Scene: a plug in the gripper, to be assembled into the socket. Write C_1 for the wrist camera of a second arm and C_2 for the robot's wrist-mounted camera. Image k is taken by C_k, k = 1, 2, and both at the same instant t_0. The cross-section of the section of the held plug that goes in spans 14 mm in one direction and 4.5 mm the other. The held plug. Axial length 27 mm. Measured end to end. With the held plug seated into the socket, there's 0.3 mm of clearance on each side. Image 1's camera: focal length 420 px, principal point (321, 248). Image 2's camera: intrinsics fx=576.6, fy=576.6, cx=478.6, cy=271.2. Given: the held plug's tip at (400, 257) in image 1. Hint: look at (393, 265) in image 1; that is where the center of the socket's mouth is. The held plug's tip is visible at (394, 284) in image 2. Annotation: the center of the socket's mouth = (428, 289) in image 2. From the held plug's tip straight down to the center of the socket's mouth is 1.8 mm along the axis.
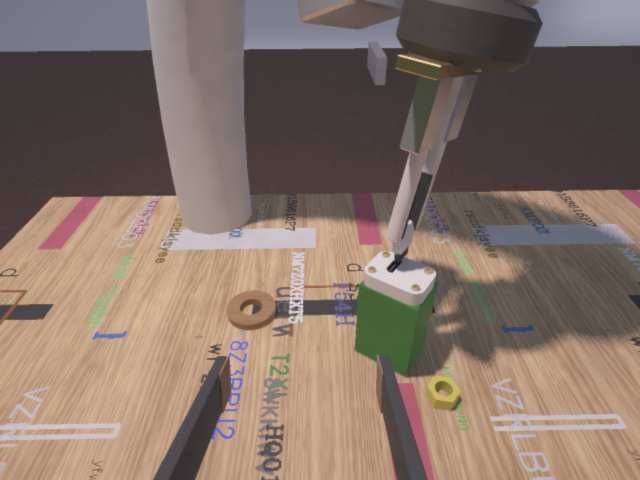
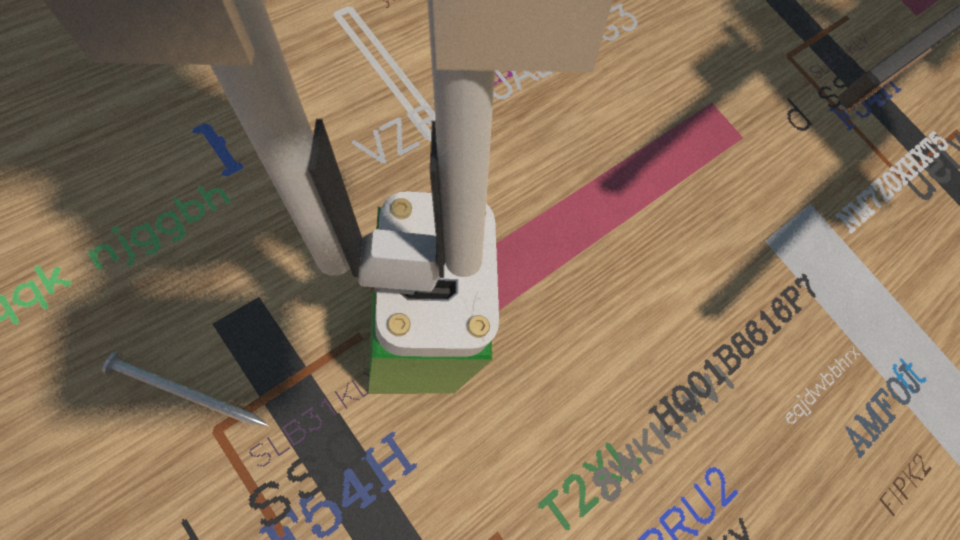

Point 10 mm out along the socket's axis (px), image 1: (395, 253)
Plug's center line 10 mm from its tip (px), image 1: (401, 245)
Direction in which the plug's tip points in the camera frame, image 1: [0.03, 0.79, 0.61]
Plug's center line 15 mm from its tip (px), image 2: (399, 264)
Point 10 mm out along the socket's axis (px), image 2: (432, 276)
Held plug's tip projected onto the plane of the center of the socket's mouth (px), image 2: (393, 286)
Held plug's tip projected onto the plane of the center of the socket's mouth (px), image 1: (399, 259)
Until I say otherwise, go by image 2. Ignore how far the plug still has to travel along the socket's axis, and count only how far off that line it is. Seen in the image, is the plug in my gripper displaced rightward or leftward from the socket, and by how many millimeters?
Leftward, 8.5 mm
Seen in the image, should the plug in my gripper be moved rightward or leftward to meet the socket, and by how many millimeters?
Rightward, 8.5 mm
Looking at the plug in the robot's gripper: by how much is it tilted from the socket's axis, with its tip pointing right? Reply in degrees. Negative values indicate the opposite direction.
-2
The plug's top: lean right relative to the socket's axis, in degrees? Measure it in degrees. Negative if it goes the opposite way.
2
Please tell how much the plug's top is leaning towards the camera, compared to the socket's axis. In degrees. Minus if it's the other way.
1
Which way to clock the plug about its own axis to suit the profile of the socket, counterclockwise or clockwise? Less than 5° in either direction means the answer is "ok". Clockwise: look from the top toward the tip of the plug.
ok
